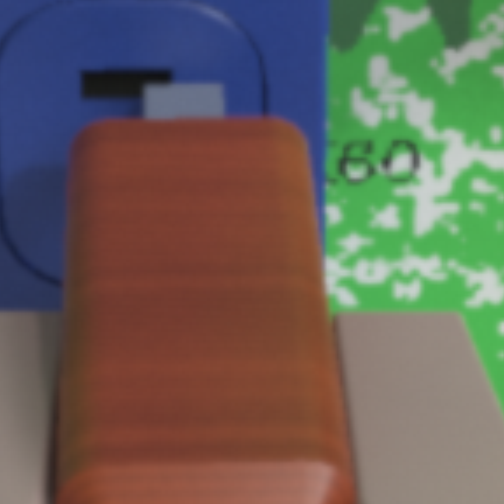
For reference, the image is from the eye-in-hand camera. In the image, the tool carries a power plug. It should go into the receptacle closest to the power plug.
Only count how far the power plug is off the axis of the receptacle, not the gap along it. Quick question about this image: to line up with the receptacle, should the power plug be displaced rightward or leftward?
It should be displaced leftward.
